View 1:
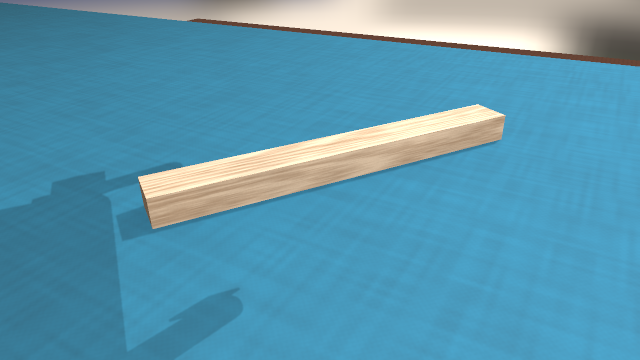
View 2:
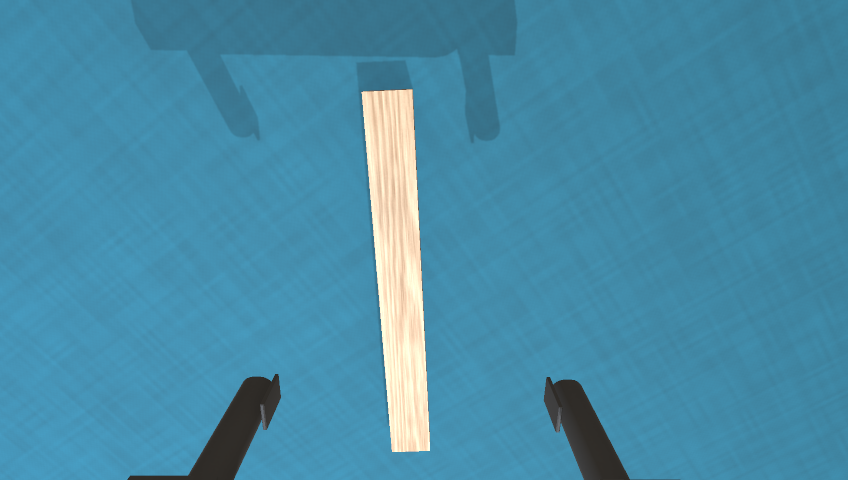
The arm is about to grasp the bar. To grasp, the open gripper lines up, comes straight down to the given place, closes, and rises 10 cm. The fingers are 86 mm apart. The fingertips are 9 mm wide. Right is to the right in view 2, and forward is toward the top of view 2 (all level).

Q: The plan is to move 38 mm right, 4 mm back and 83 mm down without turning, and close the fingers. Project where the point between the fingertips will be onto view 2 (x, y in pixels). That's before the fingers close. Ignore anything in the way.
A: (493, 289)

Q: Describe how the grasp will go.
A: A finger hits the bar on the way in.

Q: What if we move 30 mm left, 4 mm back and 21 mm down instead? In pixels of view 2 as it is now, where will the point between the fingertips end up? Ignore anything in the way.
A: (332, 360)

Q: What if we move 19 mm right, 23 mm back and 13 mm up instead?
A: (471, 474)

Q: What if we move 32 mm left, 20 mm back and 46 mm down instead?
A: (340, 358)

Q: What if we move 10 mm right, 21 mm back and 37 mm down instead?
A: (439, 374)

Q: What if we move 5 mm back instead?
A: (412, 399)

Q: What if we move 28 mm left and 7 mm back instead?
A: (327, 405)
